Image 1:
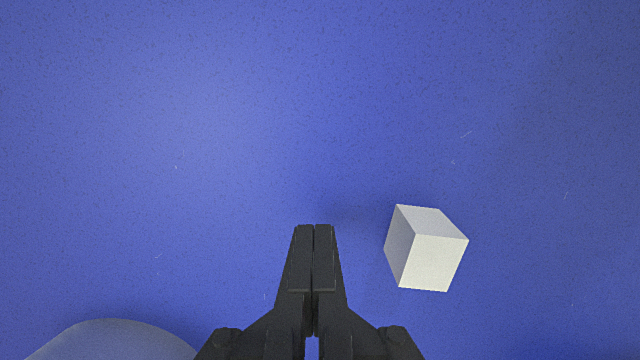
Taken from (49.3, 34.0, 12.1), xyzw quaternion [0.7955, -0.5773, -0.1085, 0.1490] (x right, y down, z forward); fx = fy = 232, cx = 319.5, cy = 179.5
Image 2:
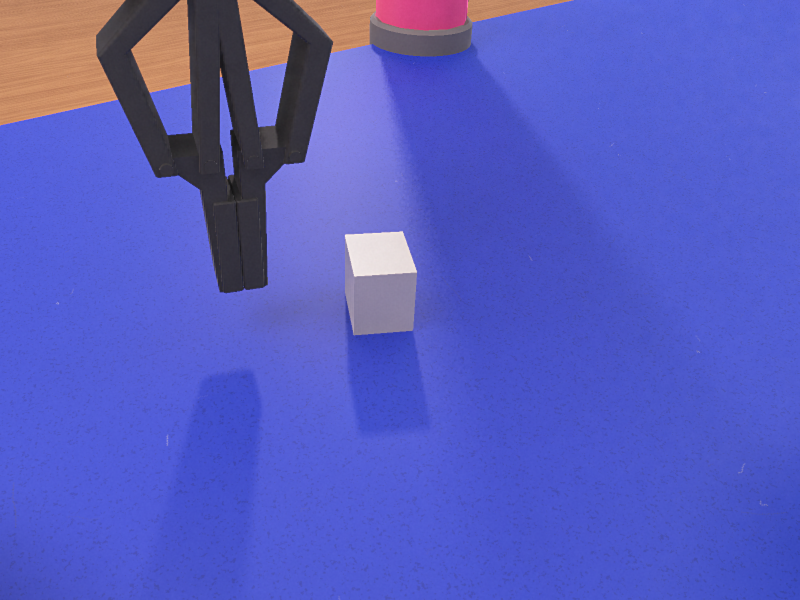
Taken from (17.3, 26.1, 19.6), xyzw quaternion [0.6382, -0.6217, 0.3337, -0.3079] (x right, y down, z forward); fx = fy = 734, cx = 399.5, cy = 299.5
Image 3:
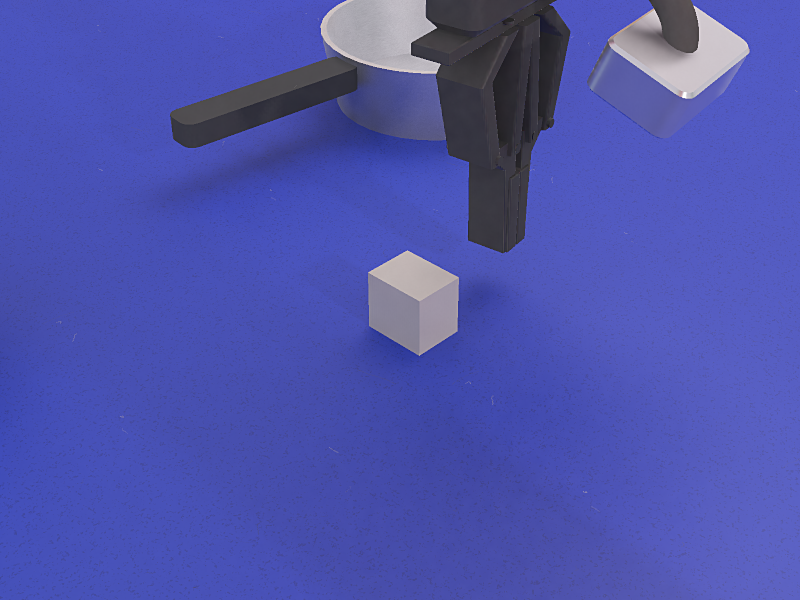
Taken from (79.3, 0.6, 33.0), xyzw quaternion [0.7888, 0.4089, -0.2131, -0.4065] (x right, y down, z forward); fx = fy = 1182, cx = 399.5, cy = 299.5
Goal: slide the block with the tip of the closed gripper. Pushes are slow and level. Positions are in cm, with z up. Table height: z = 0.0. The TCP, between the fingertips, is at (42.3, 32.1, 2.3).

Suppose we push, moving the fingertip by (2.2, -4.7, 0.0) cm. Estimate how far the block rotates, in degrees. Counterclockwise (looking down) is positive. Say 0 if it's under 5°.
-28
